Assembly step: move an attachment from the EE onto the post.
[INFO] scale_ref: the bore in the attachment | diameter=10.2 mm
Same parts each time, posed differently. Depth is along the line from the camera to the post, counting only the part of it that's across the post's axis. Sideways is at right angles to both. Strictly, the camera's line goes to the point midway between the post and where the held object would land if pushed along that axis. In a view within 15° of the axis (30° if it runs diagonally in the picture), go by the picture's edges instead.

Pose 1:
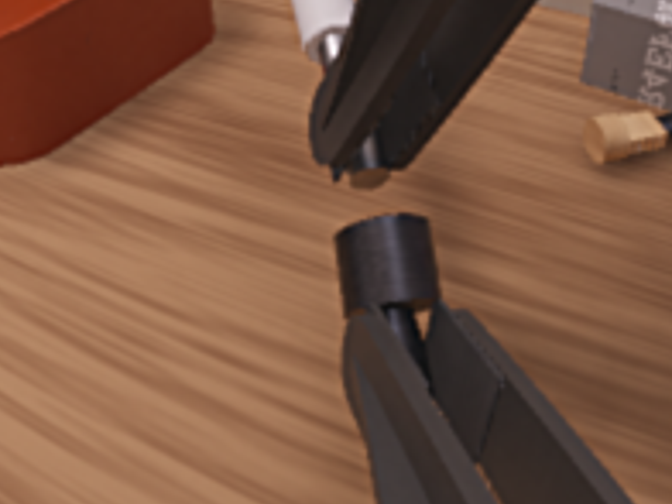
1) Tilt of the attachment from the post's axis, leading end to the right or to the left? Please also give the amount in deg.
4 deg right

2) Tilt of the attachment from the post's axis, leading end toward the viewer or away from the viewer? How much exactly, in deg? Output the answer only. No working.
10 deg toward

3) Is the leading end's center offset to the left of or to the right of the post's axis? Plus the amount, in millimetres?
0 mm

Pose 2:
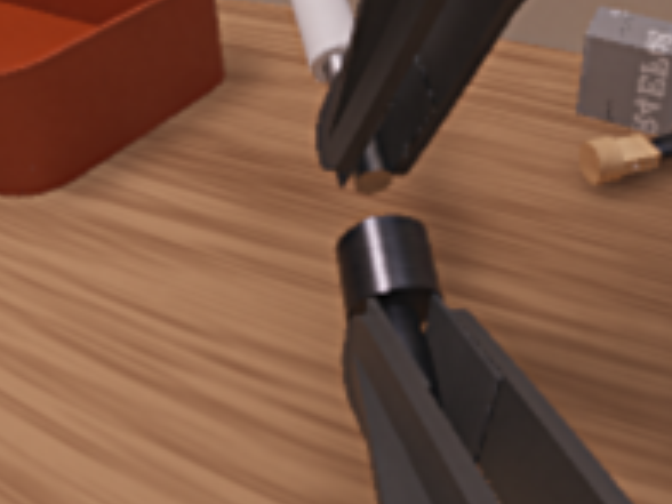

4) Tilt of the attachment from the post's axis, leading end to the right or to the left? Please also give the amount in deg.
2 deg right

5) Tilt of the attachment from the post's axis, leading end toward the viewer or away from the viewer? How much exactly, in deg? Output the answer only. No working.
2 deg away

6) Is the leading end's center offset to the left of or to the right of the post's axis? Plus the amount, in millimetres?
2 mm left

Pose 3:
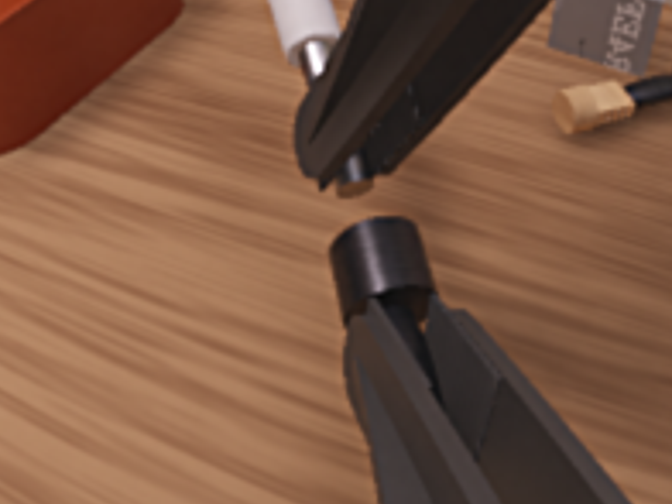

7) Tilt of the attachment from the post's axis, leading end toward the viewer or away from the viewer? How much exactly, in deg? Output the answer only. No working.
14 deg away

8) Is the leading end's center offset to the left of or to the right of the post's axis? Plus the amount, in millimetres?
1 mm right

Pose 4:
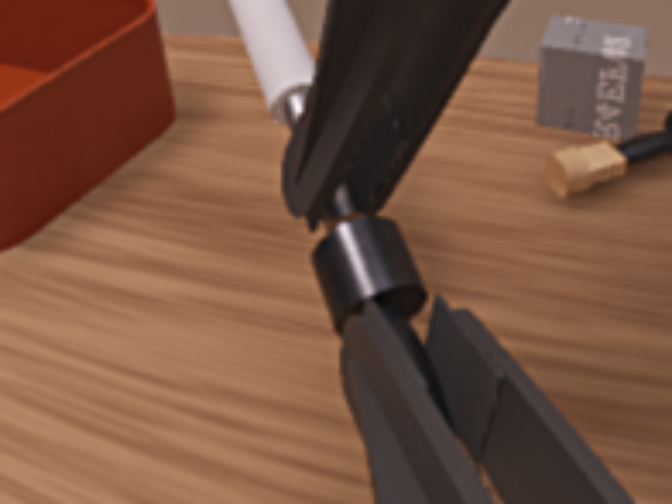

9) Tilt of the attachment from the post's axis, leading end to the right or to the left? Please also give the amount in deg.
2 deg left

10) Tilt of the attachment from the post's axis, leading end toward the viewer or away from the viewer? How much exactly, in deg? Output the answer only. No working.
1 deg toward

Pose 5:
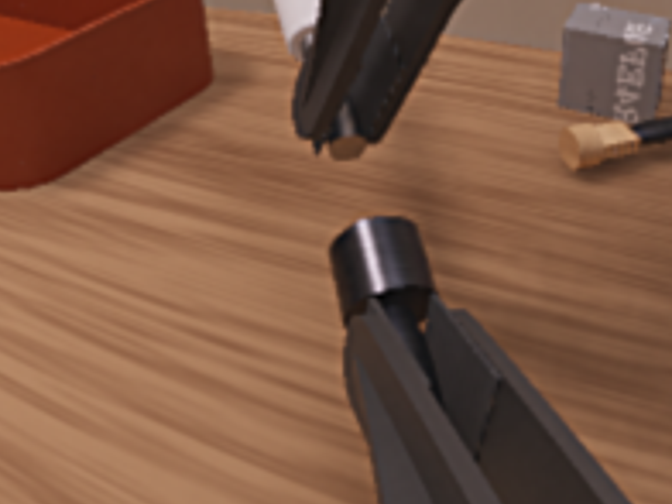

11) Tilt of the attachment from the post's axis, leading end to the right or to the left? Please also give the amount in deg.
0 deg

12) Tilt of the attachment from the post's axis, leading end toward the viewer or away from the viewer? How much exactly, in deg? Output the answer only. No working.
0 deg

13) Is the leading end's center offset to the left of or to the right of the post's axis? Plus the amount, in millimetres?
0 mm

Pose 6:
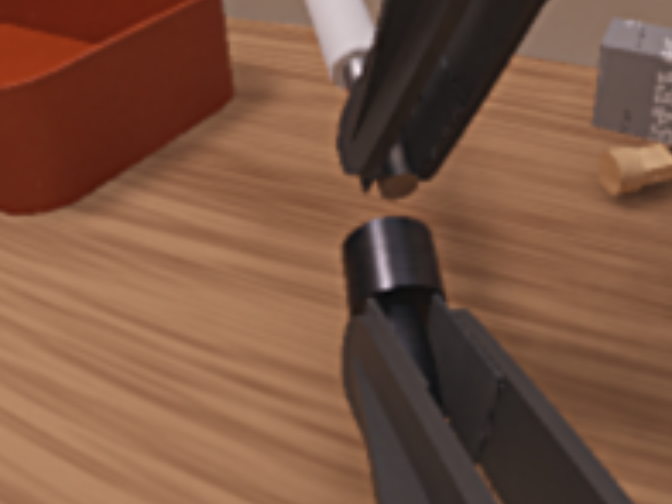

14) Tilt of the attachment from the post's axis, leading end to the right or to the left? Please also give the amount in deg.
4 deg right

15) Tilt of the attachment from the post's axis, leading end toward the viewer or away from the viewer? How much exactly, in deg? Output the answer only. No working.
3 deg away

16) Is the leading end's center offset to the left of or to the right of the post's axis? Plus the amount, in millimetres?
6 mm left

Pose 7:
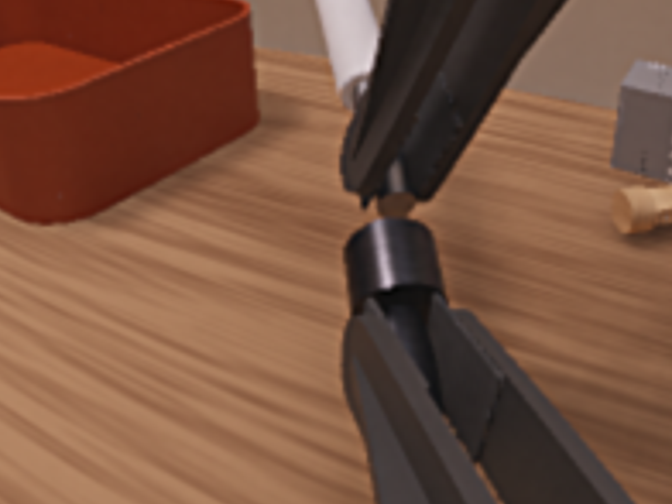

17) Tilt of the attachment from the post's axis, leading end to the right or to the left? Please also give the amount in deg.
1 deg right

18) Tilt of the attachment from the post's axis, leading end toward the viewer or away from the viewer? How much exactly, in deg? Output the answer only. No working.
2 deg away

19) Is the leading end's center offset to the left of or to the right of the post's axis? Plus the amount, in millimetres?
4 mm left

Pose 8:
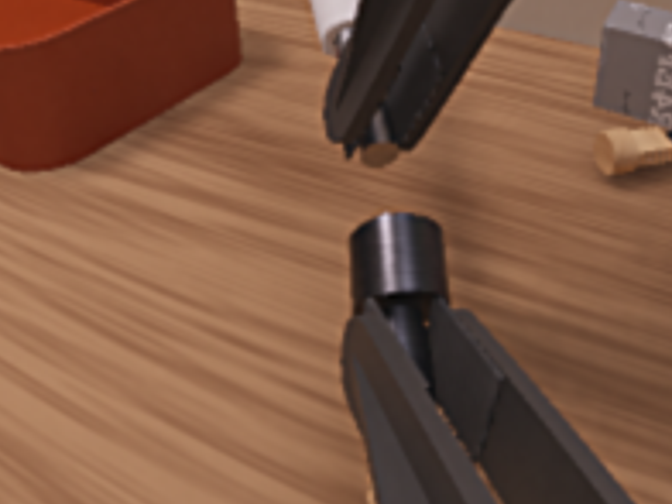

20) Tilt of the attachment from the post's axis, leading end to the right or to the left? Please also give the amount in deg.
6 deg right

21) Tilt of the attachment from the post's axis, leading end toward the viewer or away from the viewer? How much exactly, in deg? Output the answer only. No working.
3 deg toward

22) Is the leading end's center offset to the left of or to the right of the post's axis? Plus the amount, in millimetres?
1 mm left
